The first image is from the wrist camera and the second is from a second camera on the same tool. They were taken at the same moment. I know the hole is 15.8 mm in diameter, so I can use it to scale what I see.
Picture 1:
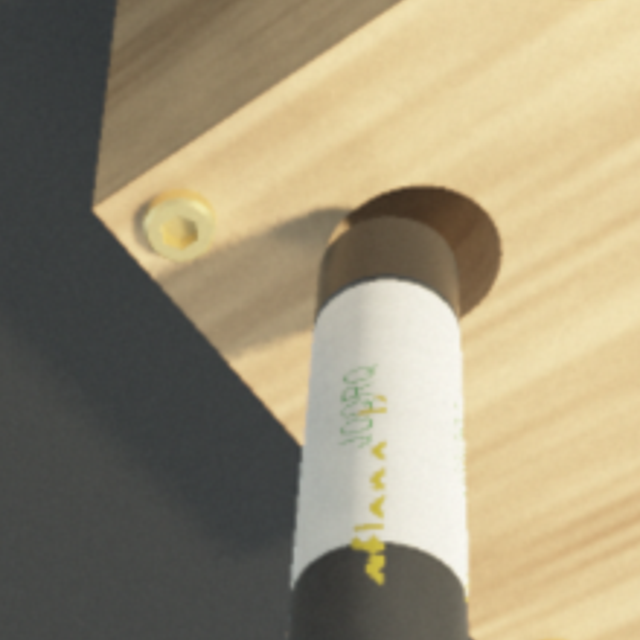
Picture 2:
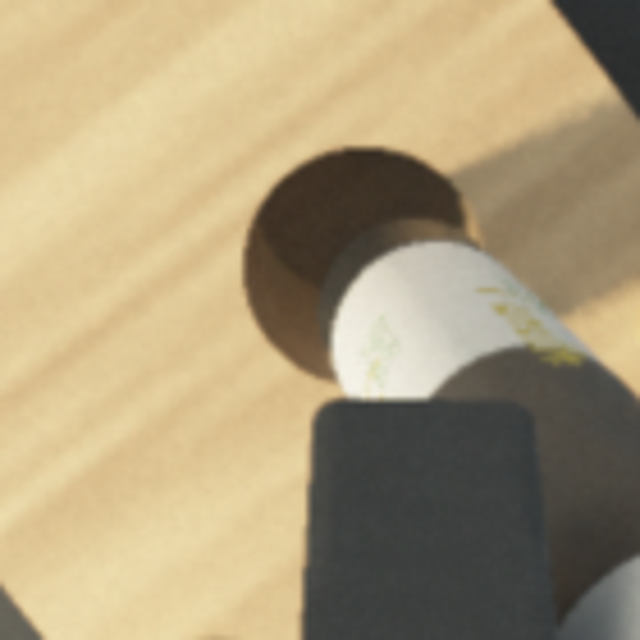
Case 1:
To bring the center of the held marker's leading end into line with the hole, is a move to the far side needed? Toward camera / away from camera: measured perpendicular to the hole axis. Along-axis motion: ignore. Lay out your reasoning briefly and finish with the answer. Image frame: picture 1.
Leading end at (387, 271), hole at (412, 262)
Gap along the axis ≈ 4.6 mm
Pushed straight in, it lands at (383, 242)
Its miss has a component of 25.2 px to the near side
Scale that way ≈ 9.53 px/mm
Offset = 25.2 / 9.53 = 2.6 mm
=> Yes
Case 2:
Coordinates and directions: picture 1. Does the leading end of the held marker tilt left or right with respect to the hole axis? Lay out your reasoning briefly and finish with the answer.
Leading end at (387, 271)
30 mm back along its center line: (381, 500)
If it were straight, that would be at (418, 504)
The difference has a component of 35.6 px left
At about 14.0 px/mm, that's 35.6 / 14.0 = 2.5 mm
Its rear end leans asin(2.5 / 30) = 5° that way, so its leading end points right
=> Right
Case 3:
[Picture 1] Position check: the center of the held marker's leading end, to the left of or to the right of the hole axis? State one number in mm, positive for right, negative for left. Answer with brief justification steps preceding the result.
Leading end at (387, 271), hole at (412, 262)
Gap along the axis ≈ 4.6 mm
Pushed straight in, it lands at (383, 242)
Its miss has a component of 26.2 px left
Scale that way ≈ 11.45 px/mm
Offset = 26.2 / 11.45 = 2.3 mm
=> -2.3
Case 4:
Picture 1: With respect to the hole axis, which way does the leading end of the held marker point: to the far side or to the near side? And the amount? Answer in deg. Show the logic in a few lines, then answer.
If it were straight, the held marker would be seen about 34° from end-on
It's seen about 33° from end-on
Its rear end leans 34 - 33 = 1° to the near side, so its leading end points to the far side
=> Far side, 1°
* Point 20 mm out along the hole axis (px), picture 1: (434, 402)
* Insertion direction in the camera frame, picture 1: [0.04, -0.70, 0.71]
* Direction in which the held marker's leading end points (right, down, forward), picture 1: [0.13, -0.69, 0.71]
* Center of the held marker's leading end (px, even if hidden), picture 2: (411, 310)
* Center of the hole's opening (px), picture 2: (364, 267)
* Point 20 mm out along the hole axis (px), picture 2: (373, 322)
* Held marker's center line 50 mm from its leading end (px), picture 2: (571, 526)
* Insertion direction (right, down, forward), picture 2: [-0.03, -0.10, 0.99]
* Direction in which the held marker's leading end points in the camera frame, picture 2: [-0.11, -0.11, 0.99]
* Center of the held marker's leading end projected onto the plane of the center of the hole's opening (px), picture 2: (408, 298)
